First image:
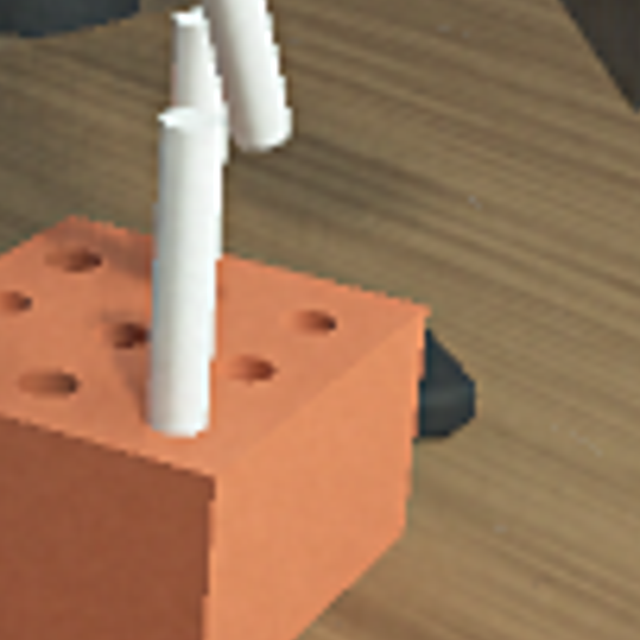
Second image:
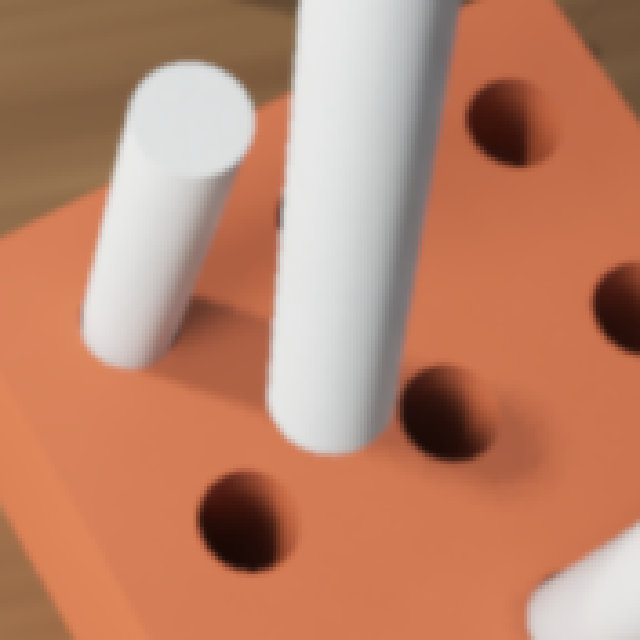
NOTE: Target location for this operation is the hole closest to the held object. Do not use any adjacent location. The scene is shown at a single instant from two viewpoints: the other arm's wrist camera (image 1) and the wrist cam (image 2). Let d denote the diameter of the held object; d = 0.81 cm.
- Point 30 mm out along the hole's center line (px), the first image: (259,164)
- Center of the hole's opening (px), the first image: (244,368)
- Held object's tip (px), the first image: (261,133)
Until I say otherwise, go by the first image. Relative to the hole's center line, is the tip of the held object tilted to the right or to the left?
Right
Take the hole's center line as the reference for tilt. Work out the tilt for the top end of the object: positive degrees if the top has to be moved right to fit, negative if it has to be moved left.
+13°
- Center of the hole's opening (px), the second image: (248,521)
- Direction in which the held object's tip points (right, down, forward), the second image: [0.08, 0.65, 0.76]
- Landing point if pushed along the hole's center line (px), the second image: (250,521)
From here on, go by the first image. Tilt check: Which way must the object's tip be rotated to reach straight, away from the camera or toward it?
The tip must be rotated 16° toward the camera.
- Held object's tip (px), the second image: (330,408)
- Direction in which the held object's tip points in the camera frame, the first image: [0.18, 0.70, 0.69]
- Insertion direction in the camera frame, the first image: [-0.06, 0.87, 0.49]
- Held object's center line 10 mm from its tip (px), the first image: (247,71)
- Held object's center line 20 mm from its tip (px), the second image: (355,206)
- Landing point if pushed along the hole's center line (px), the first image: (244,368)
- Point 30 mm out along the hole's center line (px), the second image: (316,425)
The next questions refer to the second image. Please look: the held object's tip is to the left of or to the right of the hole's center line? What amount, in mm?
0 mm
